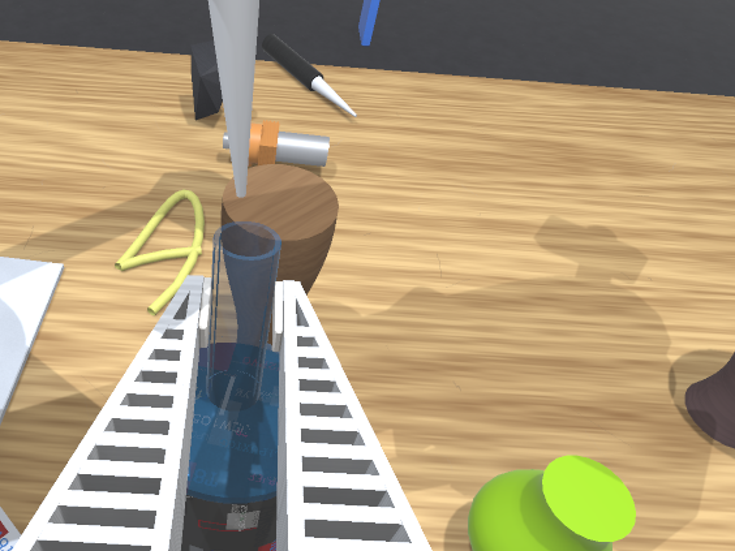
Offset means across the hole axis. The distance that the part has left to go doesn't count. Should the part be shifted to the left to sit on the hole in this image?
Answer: No

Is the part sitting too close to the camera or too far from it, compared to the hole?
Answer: Too far

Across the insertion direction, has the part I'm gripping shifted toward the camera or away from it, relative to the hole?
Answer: It has shifted away from the camera.

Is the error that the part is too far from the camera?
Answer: Yes

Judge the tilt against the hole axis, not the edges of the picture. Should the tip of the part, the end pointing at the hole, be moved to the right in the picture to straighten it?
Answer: No

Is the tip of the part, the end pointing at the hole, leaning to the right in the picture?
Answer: Yes

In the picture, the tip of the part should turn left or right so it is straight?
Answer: left

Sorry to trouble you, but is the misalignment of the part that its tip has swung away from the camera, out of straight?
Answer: Yes
